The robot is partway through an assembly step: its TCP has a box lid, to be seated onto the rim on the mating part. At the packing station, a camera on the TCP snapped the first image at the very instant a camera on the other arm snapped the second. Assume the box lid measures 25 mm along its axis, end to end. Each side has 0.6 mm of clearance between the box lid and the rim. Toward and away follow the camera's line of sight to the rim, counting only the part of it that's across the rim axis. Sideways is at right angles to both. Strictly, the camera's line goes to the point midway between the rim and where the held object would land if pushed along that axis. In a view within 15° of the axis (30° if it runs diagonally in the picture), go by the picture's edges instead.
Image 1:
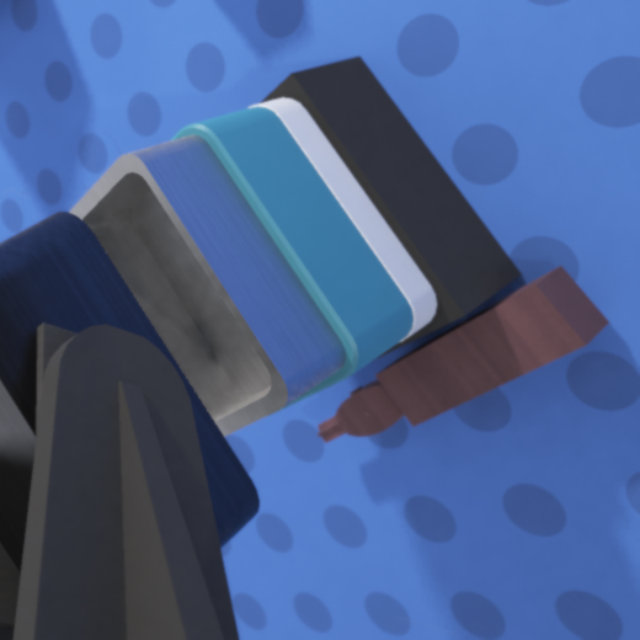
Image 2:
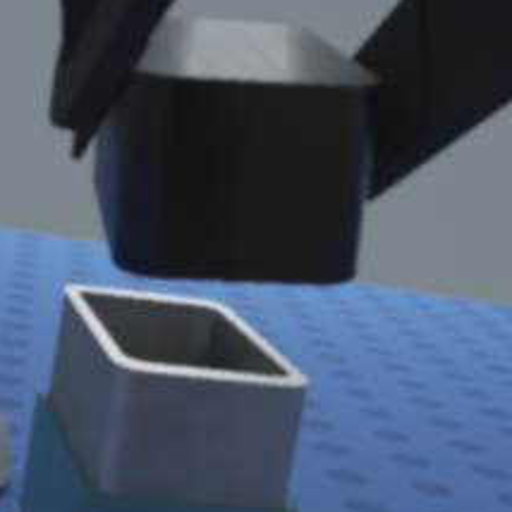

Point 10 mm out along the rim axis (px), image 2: [187, 265]
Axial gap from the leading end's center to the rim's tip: 17.7 mm
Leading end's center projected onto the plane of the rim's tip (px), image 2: [190, 344]
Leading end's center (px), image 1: [117, 378]

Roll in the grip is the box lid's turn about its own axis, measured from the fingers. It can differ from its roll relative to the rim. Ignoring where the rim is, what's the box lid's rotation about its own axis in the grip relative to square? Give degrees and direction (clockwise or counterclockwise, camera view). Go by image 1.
5° clockwise

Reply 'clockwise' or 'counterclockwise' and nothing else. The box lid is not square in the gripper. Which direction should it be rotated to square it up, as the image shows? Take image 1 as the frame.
counterclockwise
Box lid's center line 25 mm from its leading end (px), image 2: [227, 49]
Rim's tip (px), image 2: [176, 330]

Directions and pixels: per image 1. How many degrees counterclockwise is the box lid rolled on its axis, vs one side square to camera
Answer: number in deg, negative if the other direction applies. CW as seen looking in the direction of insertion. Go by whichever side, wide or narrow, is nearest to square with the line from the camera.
-6
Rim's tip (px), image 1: [162, 304]

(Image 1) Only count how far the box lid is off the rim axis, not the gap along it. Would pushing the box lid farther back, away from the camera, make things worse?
No

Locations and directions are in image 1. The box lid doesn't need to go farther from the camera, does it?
Yes, it does.
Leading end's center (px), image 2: [211, 224]
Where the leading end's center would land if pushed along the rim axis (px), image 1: [187, 341]

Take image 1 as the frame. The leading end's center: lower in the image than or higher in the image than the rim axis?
Lower

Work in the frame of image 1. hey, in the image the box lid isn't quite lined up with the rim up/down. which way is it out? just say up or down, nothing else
down

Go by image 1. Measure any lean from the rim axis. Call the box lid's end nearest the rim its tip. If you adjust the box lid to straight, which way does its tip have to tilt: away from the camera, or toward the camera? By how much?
Away from the camera, 6 degrees

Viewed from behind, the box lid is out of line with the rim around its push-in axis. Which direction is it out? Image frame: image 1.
Clockwise

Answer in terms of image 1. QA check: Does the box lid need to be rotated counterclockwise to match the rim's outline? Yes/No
Yes
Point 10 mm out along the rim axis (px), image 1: [123, 322]

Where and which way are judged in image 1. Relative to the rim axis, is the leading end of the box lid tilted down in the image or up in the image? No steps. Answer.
Up

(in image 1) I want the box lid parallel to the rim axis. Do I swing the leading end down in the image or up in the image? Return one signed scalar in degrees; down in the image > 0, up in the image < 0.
7
